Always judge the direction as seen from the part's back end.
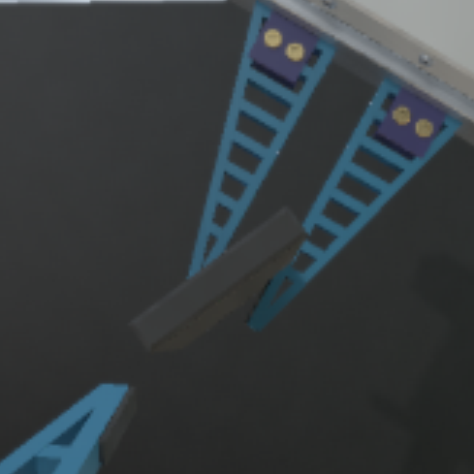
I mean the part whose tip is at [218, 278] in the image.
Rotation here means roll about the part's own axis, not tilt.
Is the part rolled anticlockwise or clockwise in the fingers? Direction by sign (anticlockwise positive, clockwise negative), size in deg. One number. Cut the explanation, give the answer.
+24
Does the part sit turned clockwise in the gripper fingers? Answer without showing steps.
No
